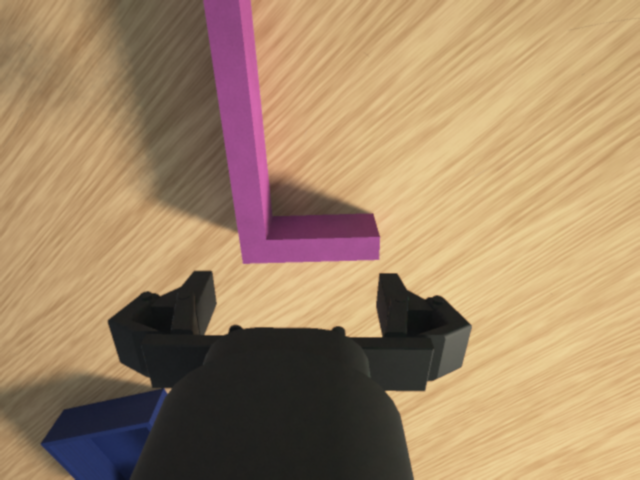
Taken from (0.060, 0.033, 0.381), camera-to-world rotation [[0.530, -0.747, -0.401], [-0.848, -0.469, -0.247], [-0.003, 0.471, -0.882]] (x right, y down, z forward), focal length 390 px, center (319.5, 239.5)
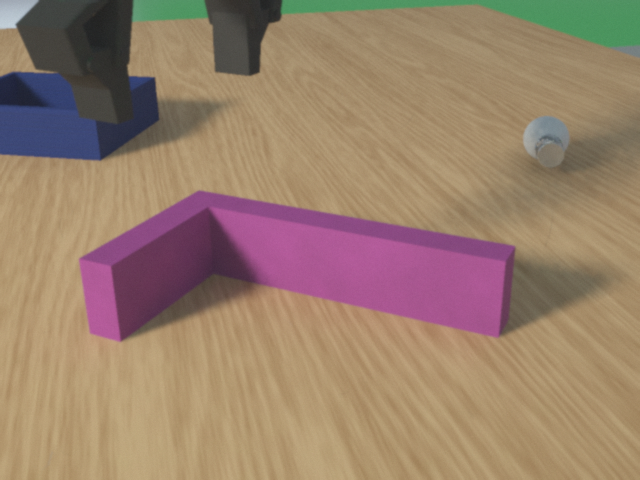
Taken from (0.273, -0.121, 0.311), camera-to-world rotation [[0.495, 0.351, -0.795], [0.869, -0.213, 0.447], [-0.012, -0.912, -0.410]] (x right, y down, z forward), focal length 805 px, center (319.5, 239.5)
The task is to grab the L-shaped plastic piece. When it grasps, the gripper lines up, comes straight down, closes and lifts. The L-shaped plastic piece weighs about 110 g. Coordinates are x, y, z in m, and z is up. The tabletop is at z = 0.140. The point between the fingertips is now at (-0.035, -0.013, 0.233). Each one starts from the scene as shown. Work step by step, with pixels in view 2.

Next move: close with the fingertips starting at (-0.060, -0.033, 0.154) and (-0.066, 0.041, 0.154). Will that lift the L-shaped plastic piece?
Open fingertips: (130, 258) and (271, 221)
Their height above the table: 0.014 m
Way in: clear.
The fingers overlap it by 0.021 m from their tips.
They meet a corner or a slope.
That's too steep for friction to hold.
Answer: No.

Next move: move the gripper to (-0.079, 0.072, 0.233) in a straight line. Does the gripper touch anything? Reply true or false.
Path of the gripper's tip: (178, 92) to (308, 52)
Height above the table: 0.093 m to 0.093 m
Nothing is in the way.
Answer: false

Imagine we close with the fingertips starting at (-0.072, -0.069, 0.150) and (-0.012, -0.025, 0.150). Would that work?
Open fingertips: (46, 273) and (187, 304)
Their height above the table: 0.010 m
Way in: clear.
The fingers overlap it by 0.025 m from their tips.
Width at the pads: 0.018 m
Once gripped, the pads press on it head-on.
Weight: about 110 g
Center of mass: (279, 260), 0.063 m horizontally from the middle of where it's gripped
The pads can hold that.
Answer: Yes.

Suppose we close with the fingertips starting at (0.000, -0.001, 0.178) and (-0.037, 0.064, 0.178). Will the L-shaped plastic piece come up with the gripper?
Open fingertips: (246, 241) and (339, 185)
Their height above the table: 0.038 m
Way in: clear.
Between the pads: nothing. They close 0.003 m short of it.
Answer: No.

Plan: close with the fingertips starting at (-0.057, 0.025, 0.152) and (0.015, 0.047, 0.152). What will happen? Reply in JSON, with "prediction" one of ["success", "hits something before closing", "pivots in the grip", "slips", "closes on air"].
Open fingertips: (249, 236) and (367, 283)
Their height above the table: 0.012 m
Way in: a finger hits the L-shaped plastic piece at (383, 229).
Answer: {"prediction": "hits something before closing"}

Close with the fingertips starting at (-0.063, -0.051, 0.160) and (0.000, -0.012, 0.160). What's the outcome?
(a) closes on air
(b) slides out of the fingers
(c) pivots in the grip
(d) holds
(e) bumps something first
Open fingertips: (88, 251) and (226, 287)
Their height above the table: 0.020 m
Way in: clear.
The fingers overlap it by 0.015 m from their tips.
Width at the pads: 0.017 m
Once gripped, the pads press on it head-on.
Weight: about 110 g
Center of mass: (279, 260), 0.059 m horizontally from the middle of where it's gripped
The pads can hold that.
Answer: d
